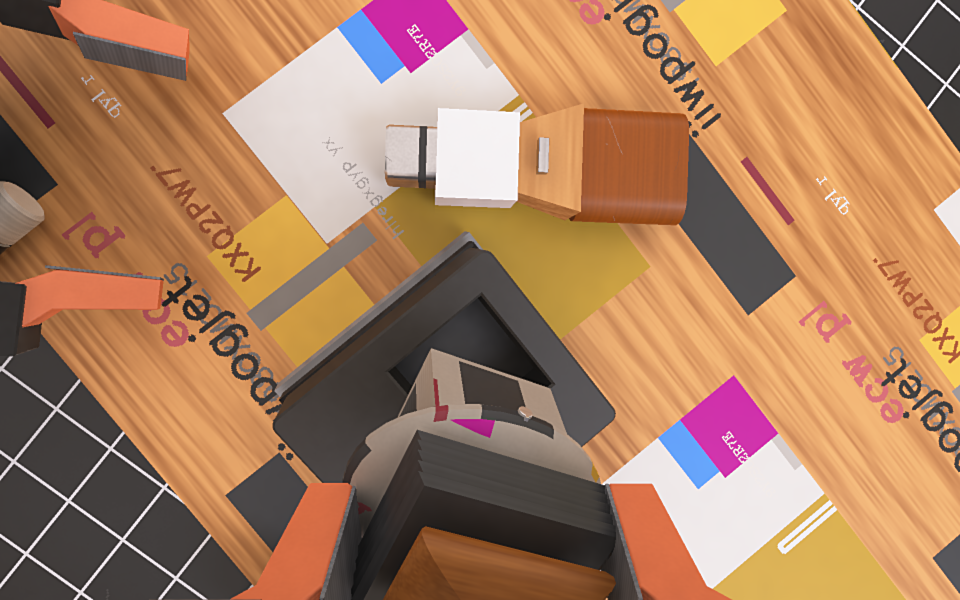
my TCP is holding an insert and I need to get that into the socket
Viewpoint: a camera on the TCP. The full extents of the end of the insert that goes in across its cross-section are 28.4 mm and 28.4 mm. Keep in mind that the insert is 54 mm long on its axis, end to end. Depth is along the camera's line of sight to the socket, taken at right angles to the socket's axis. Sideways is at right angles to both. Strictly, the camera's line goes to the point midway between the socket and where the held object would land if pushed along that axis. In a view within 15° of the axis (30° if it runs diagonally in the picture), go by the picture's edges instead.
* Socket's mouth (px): (472, 378)
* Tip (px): (464, 415)
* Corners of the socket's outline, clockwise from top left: (388, 372), (481, 295), (552, 384), (463, 459)
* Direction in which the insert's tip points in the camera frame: [-0.11, -0.44, 0.89]
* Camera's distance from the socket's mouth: 15.8 cm
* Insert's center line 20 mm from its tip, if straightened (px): (478, 446)
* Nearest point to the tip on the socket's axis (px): (483, 396)

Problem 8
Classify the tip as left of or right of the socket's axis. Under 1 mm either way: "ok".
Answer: Left

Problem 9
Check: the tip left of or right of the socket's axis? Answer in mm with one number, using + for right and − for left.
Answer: -5.9

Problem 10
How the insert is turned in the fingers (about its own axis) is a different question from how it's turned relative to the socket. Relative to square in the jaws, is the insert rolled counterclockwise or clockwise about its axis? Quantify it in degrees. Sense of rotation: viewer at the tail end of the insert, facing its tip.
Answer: 25.0° clockwise

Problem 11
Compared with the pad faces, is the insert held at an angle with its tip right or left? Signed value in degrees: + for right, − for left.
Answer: -6.3

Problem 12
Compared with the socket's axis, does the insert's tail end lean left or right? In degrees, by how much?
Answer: 11.6° left

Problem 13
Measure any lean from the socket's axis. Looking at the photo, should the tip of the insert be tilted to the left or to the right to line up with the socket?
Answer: To the left.

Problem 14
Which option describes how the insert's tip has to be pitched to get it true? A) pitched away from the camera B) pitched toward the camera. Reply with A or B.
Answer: A

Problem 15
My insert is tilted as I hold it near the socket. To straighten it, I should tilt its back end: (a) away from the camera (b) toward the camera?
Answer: b

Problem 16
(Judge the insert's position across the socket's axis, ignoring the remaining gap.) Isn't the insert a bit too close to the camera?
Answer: No

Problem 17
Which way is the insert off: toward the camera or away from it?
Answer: Away from the camera, 1.8 mm.

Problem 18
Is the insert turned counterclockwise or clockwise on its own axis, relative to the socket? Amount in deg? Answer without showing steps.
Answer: 29.2° counterclockwise
